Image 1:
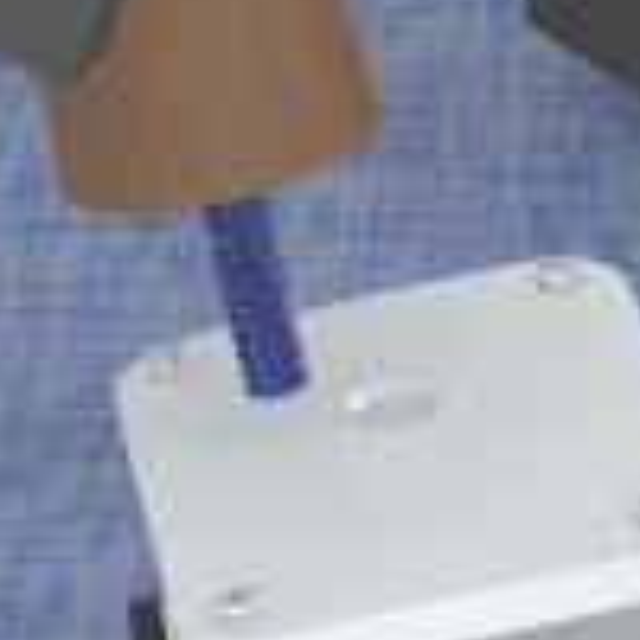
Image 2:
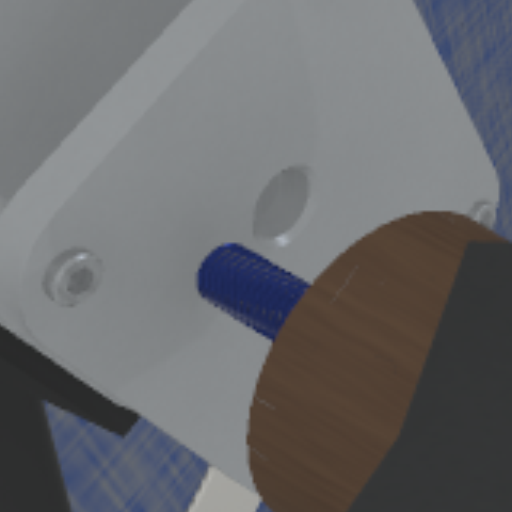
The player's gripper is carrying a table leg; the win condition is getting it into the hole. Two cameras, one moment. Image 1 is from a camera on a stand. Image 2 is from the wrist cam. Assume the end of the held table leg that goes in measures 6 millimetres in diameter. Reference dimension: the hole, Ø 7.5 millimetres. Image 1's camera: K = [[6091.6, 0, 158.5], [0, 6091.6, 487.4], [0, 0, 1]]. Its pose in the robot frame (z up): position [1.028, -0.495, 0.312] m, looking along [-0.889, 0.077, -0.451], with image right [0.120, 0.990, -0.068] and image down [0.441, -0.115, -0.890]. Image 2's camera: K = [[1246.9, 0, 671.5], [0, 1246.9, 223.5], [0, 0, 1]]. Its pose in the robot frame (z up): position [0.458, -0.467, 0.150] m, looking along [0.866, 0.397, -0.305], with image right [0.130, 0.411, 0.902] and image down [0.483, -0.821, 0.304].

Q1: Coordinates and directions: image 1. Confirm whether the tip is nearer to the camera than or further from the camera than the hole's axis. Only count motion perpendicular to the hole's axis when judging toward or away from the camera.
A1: further
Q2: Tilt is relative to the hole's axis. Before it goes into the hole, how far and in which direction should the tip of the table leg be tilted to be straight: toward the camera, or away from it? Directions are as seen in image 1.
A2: 7° away from the camera
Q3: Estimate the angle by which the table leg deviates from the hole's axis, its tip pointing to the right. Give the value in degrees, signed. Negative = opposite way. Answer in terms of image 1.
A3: 2
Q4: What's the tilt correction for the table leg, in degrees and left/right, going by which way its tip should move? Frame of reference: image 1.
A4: 2° left
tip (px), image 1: (278, 387)
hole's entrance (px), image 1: (393, 404)
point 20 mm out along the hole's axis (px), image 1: (353, 199)
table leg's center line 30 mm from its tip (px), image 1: (200, 64)
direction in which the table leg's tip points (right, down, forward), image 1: [0.23, 0.91, 0.34]
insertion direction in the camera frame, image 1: [0.19, 0.87, 0.46]
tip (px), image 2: (222, 271)
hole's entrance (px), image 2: (286, 206)
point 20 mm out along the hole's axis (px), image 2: (447, 292)
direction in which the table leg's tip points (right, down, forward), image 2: [-0.81, -0.36, 0.47]
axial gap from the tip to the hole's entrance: 2.1 mm
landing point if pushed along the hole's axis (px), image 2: (206, 262)
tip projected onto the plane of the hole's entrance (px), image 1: (283, 408)
